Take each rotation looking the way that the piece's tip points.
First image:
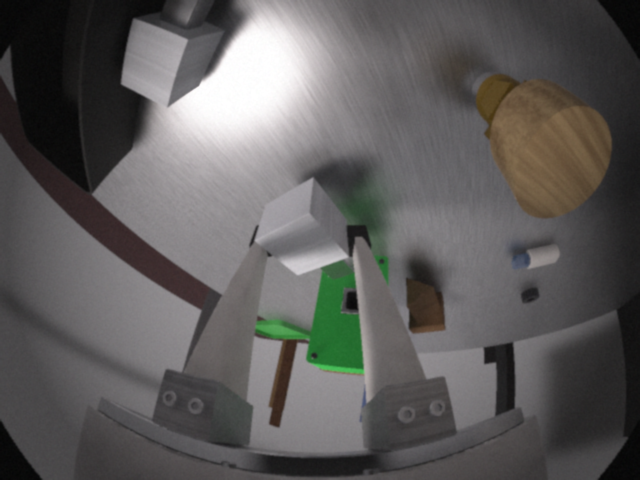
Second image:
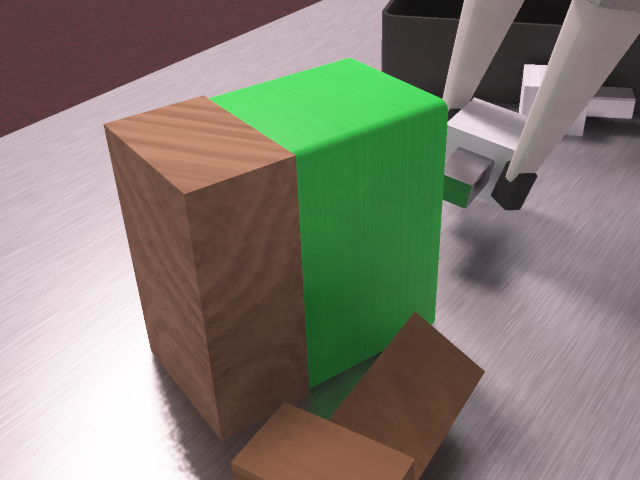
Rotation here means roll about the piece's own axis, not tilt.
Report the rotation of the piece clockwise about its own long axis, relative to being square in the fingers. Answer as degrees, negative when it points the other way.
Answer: 2.6

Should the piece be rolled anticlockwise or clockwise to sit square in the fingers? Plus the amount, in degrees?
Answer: Anticlockwise, 2.6 degrees
